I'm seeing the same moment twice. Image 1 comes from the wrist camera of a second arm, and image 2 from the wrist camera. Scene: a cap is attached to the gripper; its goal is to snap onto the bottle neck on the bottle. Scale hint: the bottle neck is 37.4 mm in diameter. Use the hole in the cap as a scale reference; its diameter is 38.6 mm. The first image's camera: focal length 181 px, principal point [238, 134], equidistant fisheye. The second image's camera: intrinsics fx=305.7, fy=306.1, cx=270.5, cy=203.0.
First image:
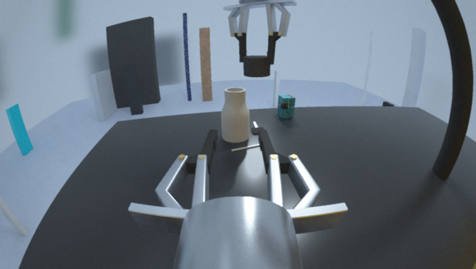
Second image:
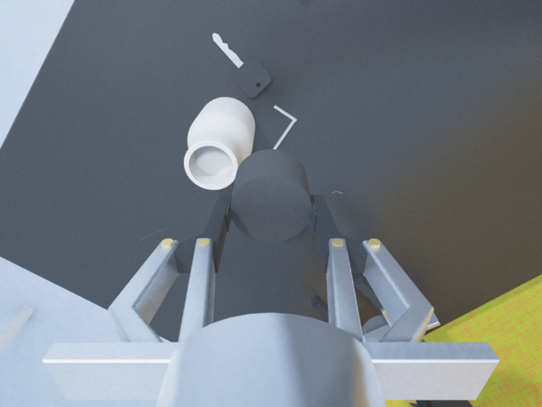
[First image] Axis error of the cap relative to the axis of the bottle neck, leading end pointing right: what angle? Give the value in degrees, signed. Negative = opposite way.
2
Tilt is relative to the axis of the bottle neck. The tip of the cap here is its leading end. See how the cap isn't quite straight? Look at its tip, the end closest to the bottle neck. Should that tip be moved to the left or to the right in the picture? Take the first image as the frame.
Left
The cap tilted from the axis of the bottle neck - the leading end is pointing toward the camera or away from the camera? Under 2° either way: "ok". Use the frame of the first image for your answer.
Away
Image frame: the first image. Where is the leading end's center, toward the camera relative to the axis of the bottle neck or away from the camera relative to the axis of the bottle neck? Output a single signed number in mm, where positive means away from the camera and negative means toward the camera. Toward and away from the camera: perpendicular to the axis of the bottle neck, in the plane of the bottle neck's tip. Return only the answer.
-20.2
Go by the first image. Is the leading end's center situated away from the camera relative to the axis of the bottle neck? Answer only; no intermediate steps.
No
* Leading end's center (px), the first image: [257, 74]
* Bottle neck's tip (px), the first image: [235, 89]
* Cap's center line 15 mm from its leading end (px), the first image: [256, 65]
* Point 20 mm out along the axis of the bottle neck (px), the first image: [235, 78]
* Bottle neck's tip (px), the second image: [211, 166]
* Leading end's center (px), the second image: [271, 181]
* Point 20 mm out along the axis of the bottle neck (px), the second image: [205, 180]
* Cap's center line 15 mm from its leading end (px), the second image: [271, 195]
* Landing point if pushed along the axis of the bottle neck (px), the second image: [271, 161]
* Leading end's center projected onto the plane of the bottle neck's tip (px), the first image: [256, 92]
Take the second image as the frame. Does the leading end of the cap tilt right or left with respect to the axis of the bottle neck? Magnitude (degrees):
Left, 1°
